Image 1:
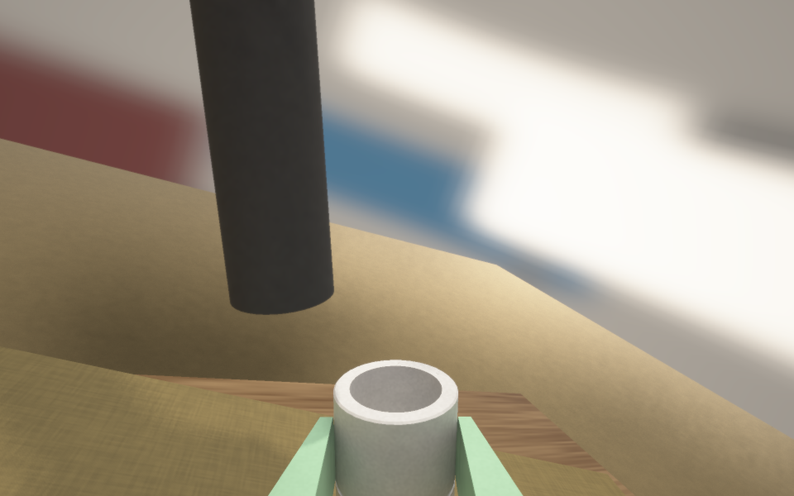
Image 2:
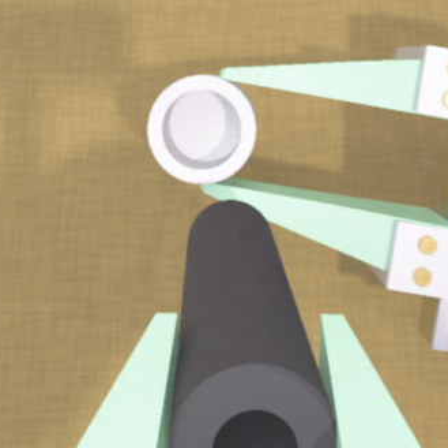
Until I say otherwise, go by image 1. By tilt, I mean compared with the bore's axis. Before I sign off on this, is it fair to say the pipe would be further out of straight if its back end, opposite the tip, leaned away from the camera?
No

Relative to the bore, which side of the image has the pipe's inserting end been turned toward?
Right

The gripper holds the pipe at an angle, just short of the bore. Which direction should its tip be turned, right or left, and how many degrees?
Left, 2.4 degrees

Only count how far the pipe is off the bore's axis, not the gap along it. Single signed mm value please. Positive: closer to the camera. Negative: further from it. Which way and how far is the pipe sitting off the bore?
9.3

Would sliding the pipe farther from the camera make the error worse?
No

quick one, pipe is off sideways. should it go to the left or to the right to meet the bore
to the right

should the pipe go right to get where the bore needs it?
yes
